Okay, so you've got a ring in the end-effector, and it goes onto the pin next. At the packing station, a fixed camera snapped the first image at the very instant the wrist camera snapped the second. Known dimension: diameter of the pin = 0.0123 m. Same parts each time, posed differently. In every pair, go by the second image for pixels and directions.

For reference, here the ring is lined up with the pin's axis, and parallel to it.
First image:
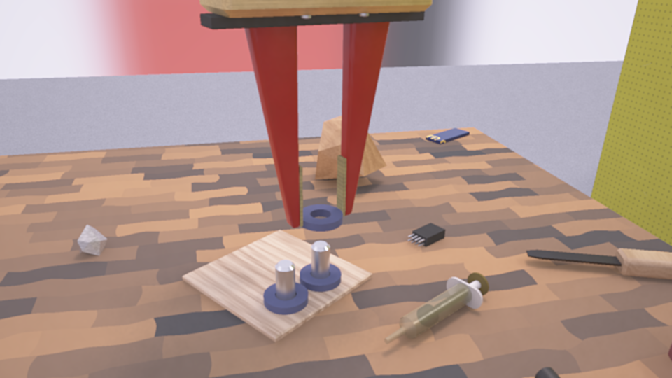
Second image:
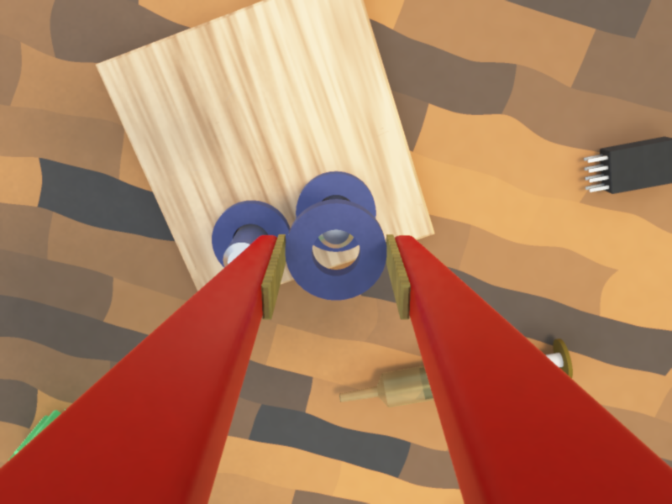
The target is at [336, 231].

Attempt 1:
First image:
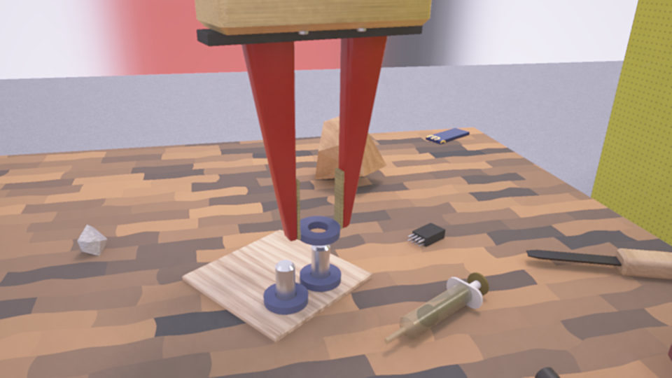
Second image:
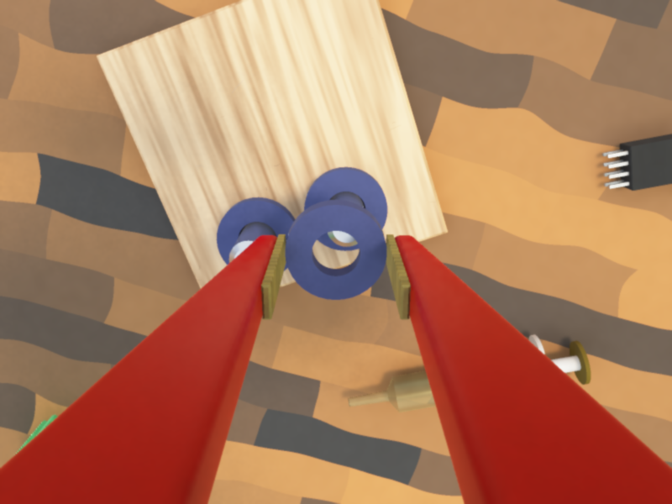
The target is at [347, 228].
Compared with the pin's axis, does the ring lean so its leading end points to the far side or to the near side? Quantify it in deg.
near side, 3°
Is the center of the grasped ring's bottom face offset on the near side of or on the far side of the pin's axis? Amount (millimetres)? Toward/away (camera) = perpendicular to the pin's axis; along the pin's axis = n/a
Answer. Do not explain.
far side, 3 mm
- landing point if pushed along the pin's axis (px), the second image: [336, 237]

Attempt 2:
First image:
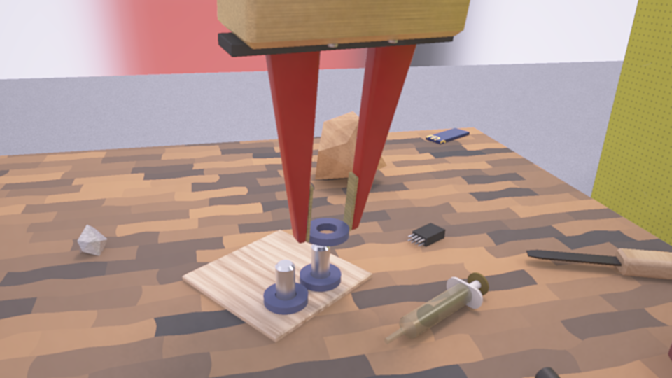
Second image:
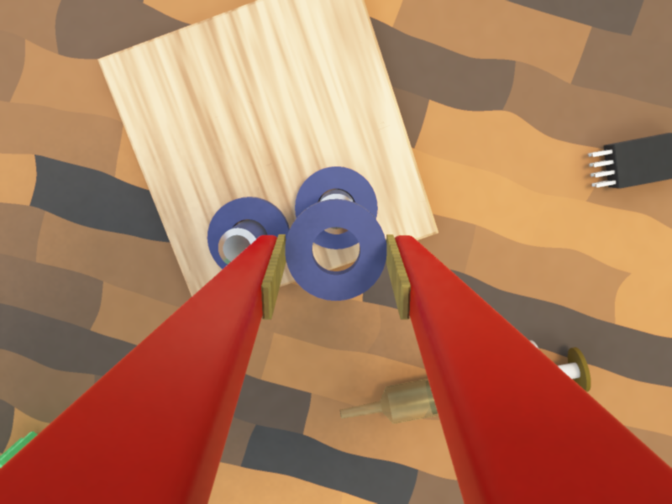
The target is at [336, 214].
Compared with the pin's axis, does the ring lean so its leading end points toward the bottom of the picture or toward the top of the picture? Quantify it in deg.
0°
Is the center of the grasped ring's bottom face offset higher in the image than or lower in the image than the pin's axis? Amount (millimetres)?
lower, 8 mm
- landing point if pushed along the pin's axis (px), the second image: [336, 242]

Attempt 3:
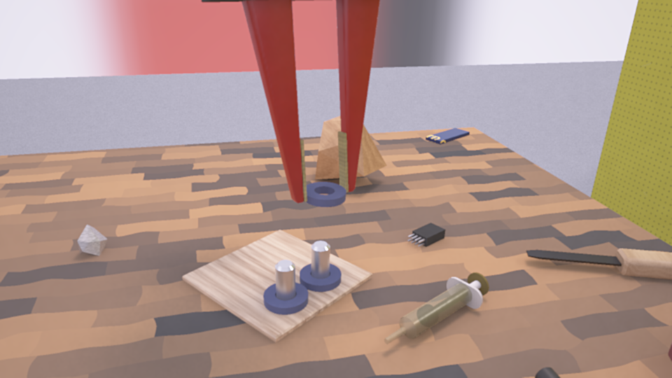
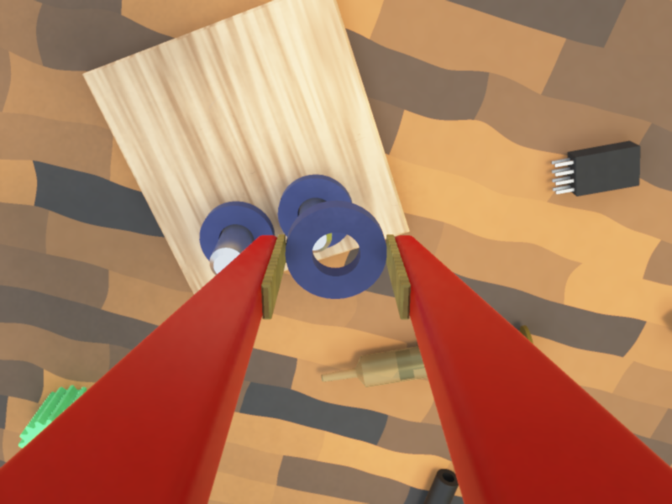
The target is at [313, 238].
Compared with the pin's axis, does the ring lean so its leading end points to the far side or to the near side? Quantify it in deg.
near side, 1°
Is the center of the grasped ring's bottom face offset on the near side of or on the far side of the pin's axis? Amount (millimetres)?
near side, 10 mm
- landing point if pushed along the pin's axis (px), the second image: [335, 212]
